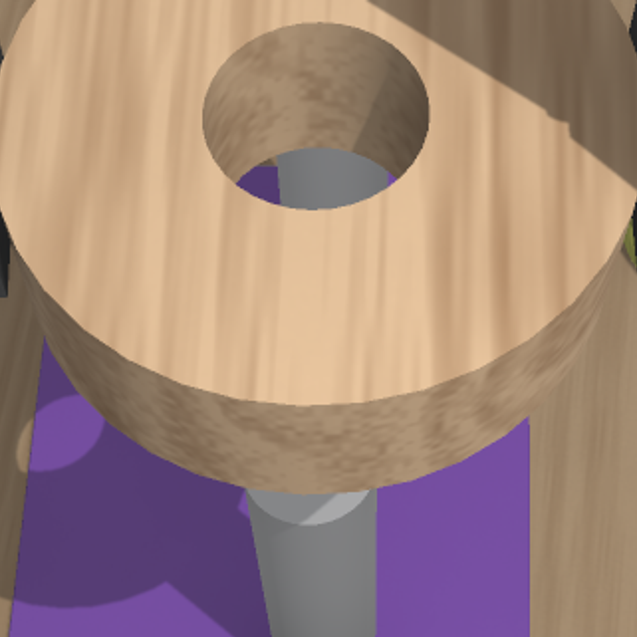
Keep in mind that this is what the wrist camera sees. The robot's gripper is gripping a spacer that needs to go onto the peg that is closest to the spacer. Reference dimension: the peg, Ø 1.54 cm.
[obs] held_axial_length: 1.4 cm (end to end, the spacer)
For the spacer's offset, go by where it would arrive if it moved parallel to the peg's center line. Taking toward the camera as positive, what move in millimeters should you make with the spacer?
-4 mm
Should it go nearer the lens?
No
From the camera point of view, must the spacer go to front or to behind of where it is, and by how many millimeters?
To behind, 4 mm
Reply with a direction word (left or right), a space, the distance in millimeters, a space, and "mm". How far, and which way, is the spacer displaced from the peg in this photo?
right 2 mm
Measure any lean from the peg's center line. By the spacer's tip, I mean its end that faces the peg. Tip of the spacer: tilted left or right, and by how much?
Left by 2°
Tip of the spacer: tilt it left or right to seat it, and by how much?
Right by 2°
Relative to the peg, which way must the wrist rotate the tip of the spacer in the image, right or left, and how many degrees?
Right, 2 degrees
